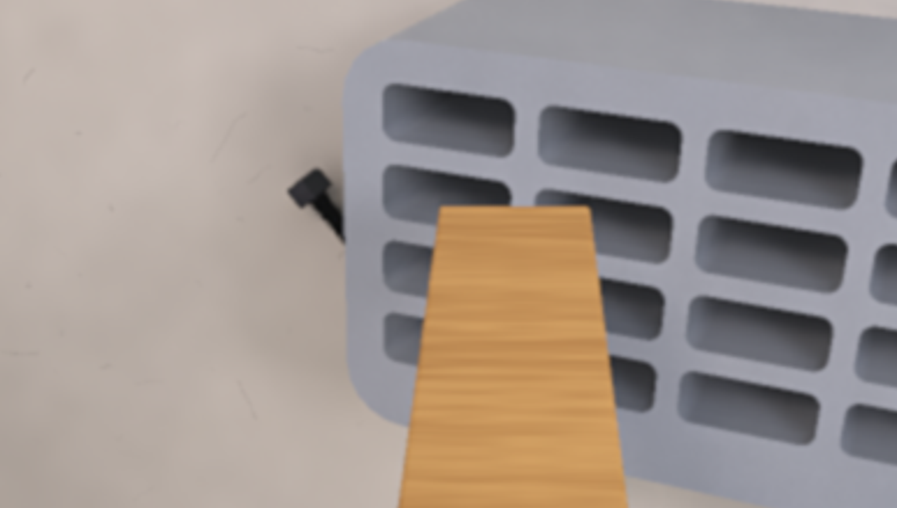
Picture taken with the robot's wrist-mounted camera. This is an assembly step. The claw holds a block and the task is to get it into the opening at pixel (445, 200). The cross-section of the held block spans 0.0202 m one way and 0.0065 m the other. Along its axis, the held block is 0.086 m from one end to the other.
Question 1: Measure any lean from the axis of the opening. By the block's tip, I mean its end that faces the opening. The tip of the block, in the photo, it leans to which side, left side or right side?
left

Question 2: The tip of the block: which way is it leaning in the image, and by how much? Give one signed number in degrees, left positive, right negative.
19°

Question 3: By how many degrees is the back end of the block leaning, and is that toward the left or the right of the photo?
19°, toward the right.

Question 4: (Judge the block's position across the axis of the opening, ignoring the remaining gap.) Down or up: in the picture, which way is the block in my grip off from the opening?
up

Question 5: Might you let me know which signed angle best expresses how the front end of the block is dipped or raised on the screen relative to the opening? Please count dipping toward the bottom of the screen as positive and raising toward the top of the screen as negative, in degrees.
-3°

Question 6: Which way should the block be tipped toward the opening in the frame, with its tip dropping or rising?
dropping

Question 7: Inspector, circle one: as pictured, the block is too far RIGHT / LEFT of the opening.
Right
